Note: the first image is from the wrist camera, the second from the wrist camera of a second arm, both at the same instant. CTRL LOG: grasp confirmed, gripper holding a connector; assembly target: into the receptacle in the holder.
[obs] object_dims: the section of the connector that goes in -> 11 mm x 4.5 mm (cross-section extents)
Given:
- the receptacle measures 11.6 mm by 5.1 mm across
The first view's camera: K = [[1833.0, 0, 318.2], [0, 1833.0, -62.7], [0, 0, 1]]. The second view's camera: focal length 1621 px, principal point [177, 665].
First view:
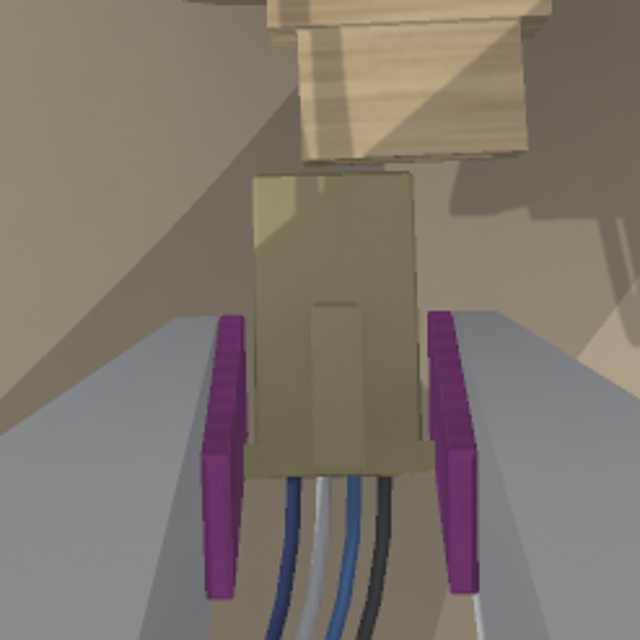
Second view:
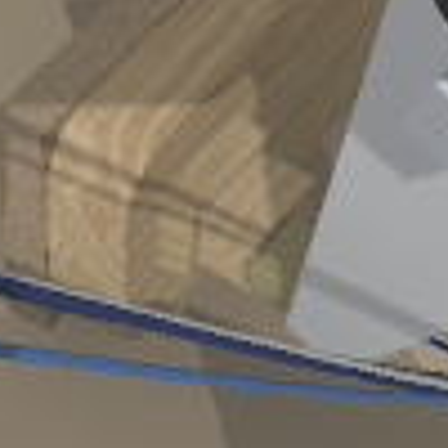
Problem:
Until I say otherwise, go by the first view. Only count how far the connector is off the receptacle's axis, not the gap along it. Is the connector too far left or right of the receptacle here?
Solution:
left
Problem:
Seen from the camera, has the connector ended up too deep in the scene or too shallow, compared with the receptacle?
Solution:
Too shallow
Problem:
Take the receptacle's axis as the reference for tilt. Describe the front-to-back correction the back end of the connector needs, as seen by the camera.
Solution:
Leaning away from the camera
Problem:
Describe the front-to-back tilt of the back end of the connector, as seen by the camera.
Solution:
Leaning toward the camera
